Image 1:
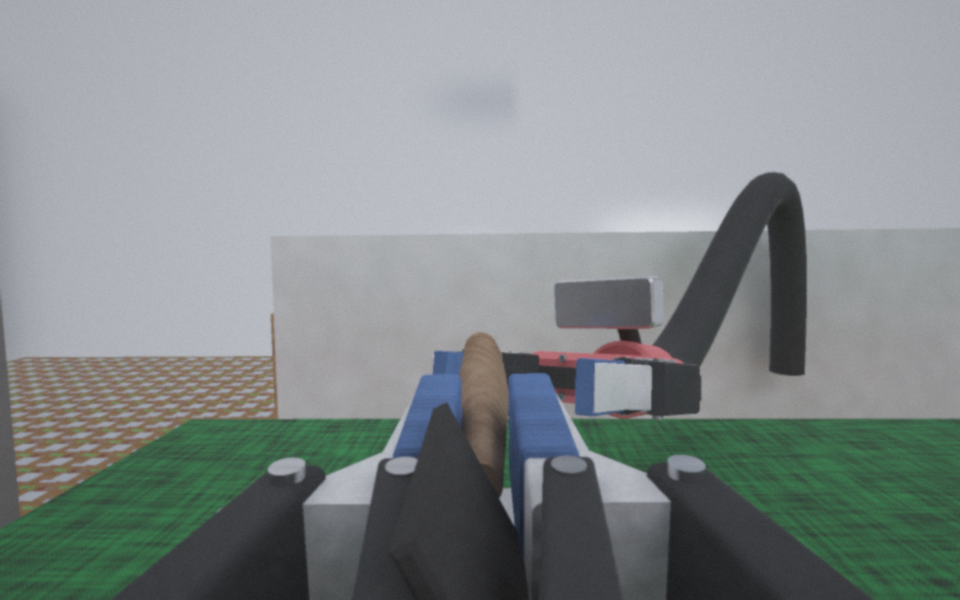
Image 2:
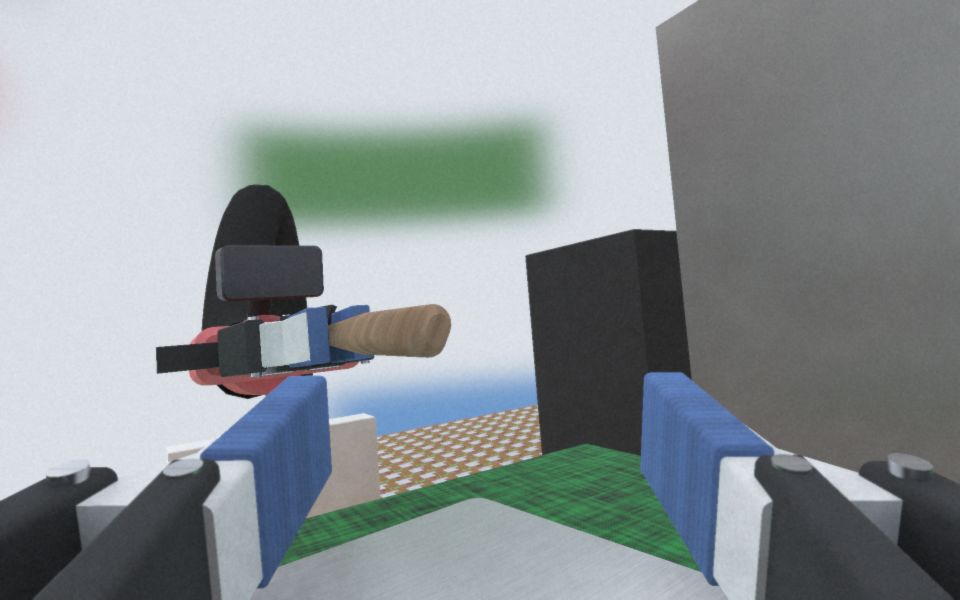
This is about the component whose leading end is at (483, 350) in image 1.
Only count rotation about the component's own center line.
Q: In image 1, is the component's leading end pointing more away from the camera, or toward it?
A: Away

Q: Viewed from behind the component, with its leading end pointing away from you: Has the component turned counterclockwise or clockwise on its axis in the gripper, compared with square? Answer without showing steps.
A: Counterclockwise

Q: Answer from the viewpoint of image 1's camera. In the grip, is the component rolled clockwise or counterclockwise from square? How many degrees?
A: Counterclockwise, 27.3 degrees

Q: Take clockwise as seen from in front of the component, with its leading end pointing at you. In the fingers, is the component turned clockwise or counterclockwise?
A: Clockwise
